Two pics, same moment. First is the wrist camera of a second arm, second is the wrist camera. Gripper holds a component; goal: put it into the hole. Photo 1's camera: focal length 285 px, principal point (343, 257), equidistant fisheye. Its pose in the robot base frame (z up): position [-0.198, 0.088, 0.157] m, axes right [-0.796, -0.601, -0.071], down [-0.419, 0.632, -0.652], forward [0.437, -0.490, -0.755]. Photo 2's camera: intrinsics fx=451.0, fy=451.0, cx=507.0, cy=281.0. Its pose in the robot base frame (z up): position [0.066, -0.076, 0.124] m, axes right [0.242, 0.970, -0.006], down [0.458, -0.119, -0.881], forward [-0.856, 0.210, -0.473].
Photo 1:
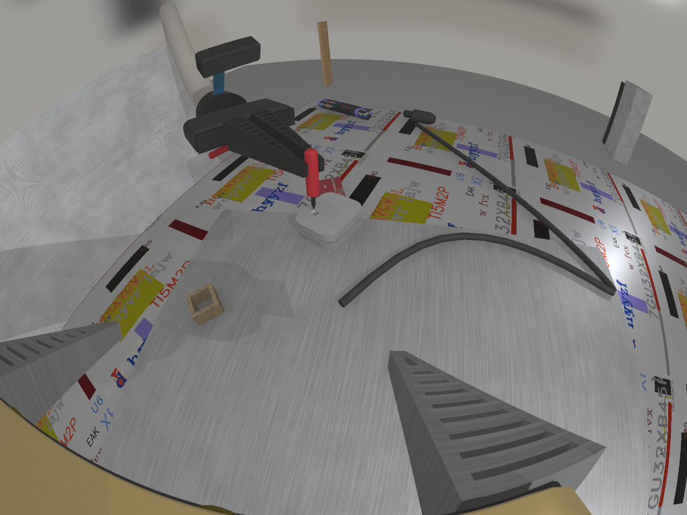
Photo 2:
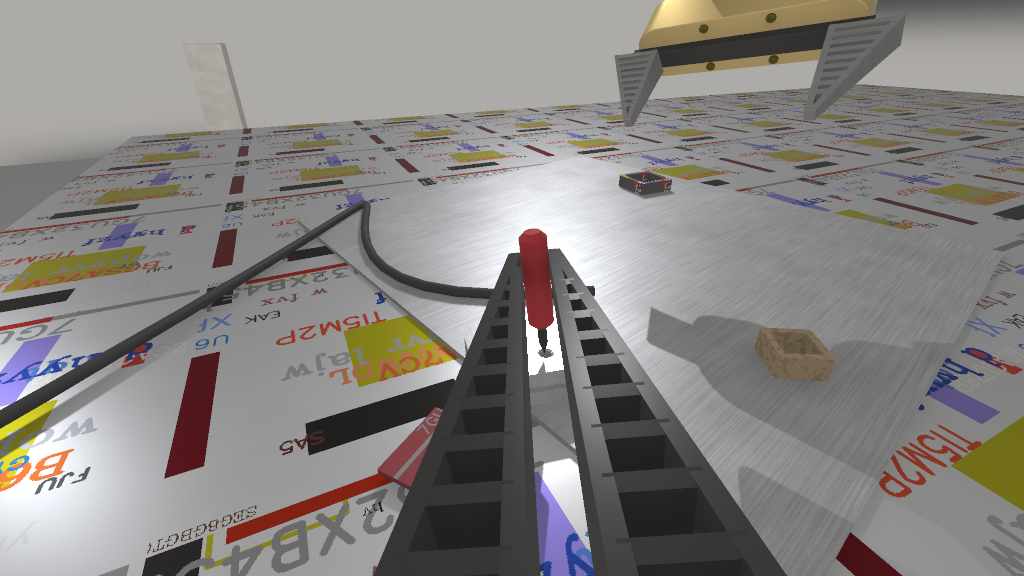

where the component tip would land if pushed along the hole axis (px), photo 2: (544, 356)
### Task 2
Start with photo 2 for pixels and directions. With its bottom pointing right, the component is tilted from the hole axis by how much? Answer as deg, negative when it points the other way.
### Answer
+7
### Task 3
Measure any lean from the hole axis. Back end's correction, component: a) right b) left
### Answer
a
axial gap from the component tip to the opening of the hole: 2 mm
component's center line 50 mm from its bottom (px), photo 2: (532, 233)
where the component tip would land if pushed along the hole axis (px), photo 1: (314, 211)
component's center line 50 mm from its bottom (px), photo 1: (310, 150)
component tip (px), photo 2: (544, 352)
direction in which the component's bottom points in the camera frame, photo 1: [-0.02, 0.71, 0.71]
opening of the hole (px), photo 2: (545, 352)
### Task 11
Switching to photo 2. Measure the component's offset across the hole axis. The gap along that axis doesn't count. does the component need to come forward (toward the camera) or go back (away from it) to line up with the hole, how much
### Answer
back, 2 mm
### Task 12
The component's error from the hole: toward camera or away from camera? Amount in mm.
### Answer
Toward camera, 2 mm.
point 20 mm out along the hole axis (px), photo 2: (547, 309)
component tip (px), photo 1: (313, 209)
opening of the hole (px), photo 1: (314, 212)
